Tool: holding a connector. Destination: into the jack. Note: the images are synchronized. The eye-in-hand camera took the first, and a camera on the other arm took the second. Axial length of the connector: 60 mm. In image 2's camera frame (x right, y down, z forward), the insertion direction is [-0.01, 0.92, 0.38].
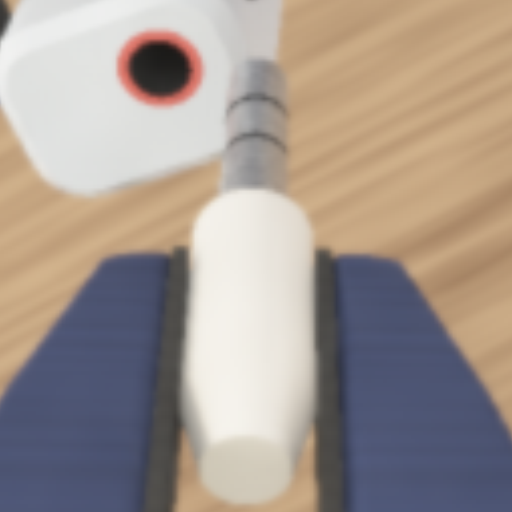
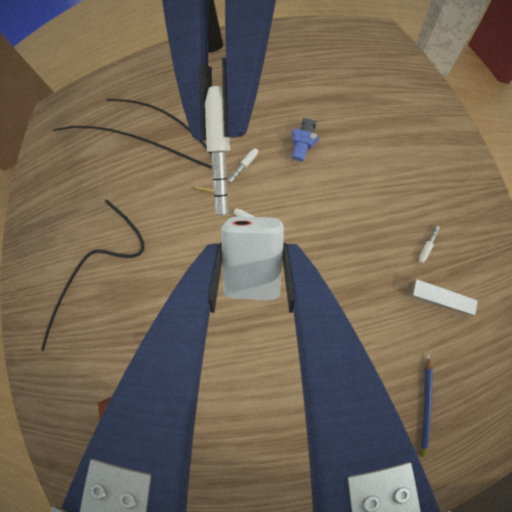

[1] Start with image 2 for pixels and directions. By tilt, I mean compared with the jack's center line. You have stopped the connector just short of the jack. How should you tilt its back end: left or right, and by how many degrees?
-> Right, 2°
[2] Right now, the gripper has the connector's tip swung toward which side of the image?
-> Right
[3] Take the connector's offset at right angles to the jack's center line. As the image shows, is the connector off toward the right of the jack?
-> No
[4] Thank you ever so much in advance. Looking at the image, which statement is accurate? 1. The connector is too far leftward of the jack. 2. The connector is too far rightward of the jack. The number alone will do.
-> 1
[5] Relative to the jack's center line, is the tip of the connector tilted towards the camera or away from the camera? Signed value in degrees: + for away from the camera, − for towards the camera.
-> -1
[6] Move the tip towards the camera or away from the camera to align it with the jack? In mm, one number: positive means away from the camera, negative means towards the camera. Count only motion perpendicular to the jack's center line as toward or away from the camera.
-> -5.0
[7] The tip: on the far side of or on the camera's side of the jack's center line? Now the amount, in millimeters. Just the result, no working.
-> 5.0 mm to the far side
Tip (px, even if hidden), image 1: (257, 80)
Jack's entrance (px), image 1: (159, 68)
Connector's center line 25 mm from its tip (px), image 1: (254, 209)
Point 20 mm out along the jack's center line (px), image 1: (135, 164)
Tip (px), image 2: (221, 214)
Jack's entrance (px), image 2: (242, 223)
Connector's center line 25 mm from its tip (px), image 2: (219, 161)
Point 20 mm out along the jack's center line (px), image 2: (242, 179)
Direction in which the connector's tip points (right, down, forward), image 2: [0.03, 0.93, 0.36]
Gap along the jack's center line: 2.9 mm
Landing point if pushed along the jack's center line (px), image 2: (222, 220)
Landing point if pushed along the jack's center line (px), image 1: (259, 68)
